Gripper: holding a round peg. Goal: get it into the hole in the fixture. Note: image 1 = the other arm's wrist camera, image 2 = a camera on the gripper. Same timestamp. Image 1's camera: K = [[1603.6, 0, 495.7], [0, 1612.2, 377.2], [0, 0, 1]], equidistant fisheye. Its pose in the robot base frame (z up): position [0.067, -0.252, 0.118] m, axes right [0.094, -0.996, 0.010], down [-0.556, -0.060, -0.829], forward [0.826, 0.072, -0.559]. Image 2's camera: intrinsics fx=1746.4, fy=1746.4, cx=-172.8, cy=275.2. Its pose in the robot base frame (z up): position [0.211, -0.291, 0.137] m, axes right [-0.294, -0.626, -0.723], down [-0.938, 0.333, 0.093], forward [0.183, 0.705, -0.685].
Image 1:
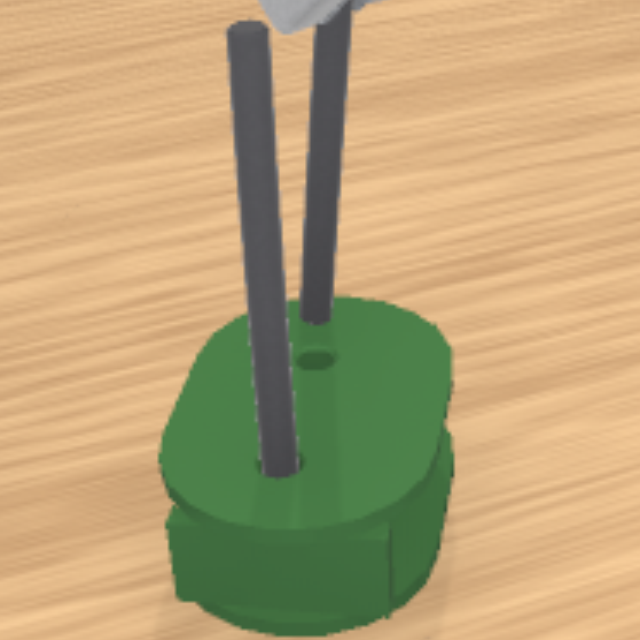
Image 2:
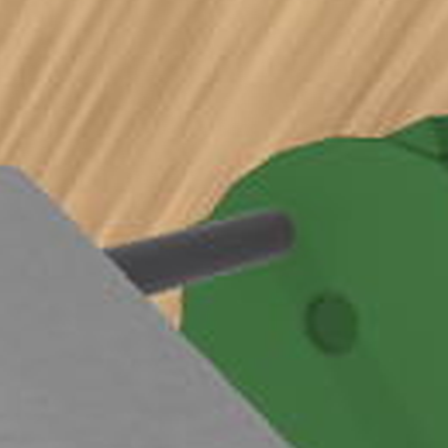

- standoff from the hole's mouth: 0 mm
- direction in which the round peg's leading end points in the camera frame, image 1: [-0.11, 0.77, 0.63]
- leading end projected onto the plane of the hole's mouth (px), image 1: x=315, y=319
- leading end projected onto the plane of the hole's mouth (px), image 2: x=275, y=233
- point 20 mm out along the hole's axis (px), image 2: x=177, y=356
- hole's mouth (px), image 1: x=315, y=357
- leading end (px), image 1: x=315, y=317

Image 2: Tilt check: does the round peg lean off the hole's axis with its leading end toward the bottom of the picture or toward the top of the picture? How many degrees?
up, 4°

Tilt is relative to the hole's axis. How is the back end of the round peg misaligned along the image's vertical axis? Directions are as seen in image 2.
Tilted down
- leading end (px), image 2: x=272, y=233

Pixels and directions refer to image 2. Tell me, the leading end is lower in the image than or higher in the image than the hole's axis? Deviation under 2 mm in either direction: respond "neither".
higher
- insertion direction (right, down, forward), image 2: [0.72, -0.09, 0.68]
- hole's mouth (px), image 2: x=326, y=324
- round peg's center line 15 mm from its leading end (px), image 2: x=185, y=257
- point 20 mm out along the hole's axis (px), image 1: x=306, y=206

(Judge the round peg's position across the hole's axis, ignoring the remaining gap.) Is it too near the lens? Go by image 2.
No

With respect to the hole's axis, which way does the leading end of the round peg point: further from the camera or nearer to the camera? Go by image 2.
further

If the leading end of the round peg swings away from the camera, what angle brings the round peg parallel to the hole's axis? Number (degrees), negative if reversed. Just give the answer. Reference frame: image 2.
-7
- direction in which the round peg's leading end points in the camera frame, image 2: [0.62, -0.13, 0.77]
